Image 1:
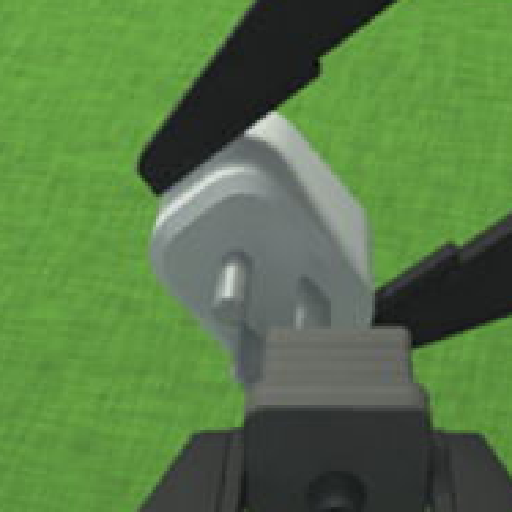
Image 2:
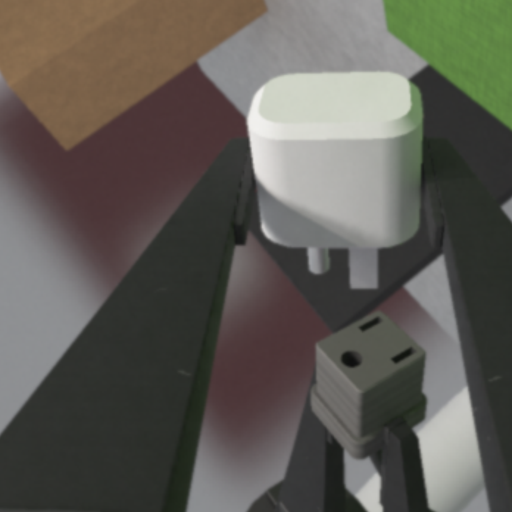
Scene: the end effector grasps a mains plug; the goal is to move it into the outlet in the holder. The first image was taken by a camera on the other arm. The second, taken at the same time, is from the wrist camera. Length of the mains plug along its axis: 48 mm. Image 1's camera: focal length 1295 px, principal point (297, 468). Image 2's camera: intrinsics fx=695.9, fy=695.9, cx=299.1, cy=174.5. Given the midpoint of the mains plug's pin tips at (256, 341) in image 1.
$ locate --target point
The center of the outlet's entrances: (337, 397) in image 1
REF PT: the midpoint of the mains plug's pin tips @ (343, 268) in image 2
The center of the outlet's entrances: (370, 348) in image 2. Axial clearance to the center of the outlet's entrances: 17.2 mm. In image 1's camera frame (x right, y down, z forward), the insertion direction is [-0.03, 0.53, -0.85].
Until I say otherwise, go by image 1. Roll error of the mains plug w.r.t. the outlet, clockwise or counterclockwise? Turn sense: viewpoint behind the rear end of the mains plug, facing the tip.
Clockwise
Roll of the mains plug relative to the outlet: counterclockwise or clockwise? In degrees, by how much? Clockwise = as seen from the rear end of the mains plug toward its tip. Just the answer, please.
Clockwise, 38.8°
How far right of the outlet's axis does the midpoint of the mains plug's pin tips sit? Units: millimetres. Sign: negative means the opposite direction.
-11.7
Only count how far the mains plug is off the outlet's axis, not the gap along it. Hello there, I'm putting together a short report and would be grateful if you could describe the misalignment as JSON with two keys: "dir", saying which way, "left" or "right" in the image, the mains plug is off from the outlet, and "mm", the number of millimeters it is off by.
{"dir": "left", "mm": 11.7}
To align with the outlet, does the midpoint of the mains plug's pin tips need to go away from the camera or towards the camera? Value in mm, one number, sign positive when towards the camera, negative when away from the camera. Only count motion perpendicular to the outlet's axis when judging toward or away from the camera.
1.1
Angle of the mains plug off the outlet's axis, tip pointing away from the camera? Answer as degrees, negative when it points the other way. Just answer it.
3.2
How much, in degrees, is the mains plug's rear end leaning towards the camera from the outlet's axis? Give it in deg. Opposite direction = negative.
3.2
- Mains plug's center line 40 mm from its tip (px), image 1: (269, 224)
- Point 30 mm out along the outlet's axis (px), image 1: (337, 301)
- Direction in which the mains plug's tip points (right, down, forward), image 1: [-0.03, 0.58, -0.82]
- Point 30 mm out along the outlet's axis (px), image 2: (374, 253)
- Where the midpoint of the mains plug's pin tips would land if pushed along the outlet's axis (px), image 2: (342, 319)
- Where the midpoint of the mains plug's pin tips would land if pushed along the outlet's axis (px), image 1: (249, 398)
